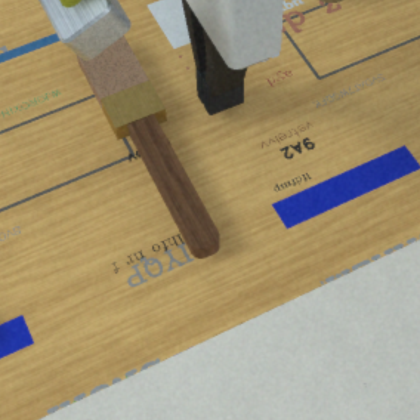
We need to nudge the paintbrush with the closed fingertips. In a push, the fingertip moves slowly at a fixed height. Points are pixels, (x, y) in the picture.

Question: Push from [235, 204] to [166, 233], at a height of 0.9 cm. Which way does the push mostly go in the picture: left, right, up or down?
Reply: left

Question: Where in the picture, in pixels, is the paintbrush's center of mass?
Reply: [143, 128]

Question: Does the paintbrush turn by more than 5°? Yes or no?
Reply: Yes
